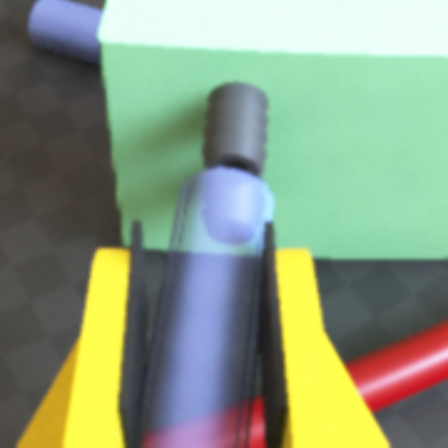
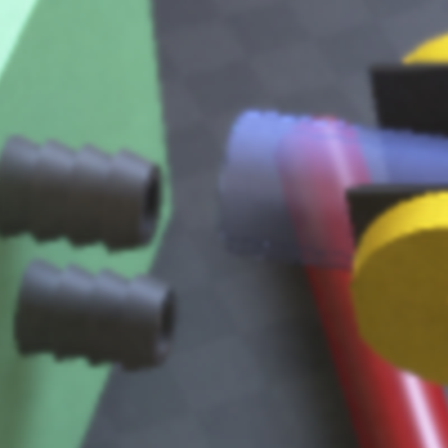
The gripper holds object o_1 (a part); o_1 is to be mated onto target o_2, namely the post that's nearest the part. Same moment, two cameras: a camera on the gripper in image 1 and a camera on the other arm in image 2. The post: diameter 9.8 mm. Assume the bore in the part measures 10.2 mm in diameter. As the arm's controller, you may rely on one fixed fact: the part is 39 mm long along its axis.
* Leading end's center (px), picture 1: [225, 196]
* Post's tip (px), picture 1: [232, 170]
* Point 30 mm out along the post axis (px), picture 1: [217, 353]
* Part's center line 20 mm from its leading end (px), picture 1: [208, 322]
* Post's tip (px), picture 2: [151, 205]
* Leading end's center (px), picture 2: [237, 182]
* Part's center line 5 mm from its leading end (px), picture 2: [292, 189]
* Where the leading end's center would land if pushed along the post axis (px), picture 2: [145, 169]
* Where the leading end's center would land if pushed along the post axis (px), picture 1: [229, 149]

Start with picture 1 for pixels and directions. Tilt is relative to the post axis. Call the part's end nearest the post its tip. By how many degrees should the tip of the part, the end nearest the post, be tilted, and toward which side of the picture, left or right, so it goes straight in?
2° to the left

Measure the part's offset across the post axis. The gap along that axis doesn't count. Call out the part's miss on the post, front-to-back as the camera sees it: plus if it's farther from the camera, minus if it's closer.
-4.9 mm
